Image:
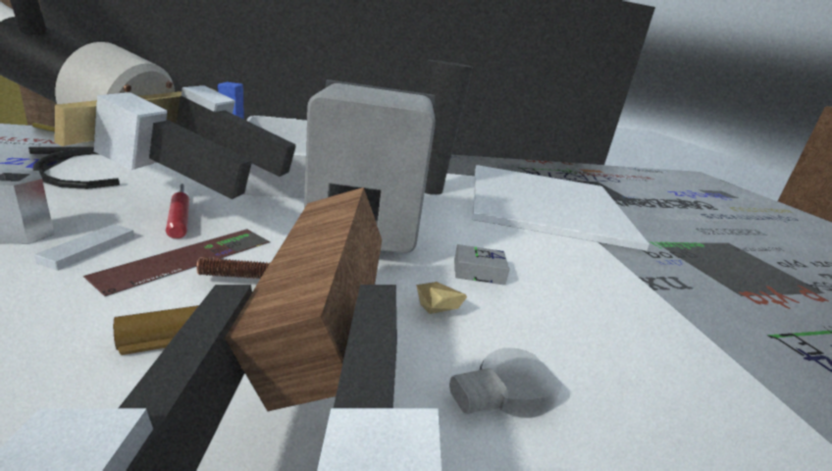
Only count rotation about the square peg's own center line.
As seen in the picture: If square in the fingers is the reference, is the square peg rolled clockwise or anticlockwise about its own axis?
Anticlockwise
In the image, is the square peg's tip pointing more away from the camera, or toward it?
Away
